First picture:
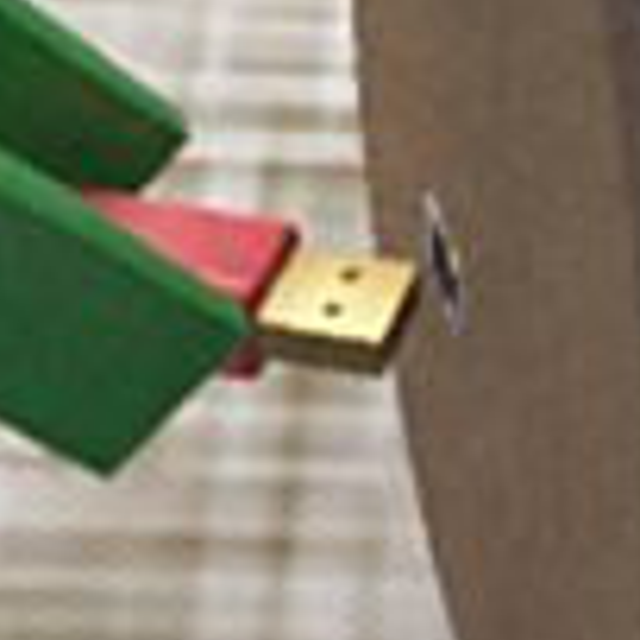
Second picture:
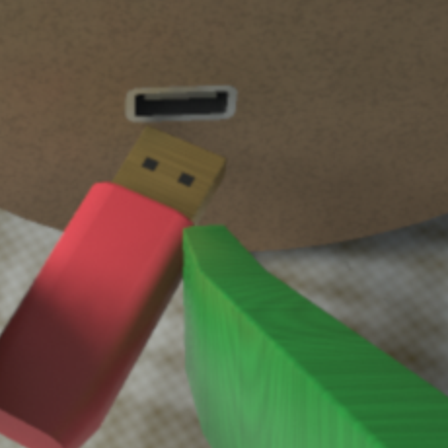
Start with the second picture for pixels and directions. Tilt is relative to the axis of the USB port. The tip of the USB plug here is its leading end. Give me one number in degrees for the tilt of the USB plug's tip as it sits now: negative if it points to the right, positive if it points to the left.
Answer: -30°

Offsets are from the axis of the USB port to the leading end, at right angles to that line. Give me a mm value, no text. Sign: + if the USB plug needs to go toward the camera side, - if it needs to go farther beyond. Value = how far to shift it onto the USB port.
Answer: 5
